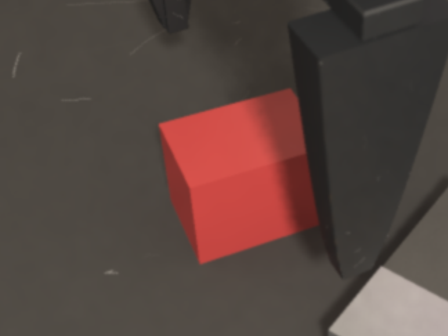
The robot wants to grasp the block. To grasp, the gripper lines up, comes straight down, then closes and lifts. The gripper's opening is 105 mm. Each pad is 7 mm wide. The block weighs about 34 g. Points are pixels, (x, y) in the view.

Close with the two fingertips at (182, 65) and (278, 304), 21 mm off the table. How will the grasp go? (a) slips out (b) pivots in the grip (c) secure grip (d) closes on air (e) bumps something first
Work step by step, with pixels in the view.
Way in: clear.
The fingers overlap it by 12 mm from their tips.
Width at the pads: 28 mm
Once gripped, the pads press on it about 5° from head-on.
Weight: about 34 g
Center of mass: (245, 174), 7 mm horizontally from the middle of where it's gripped
The pads can hold that.
Answer: c
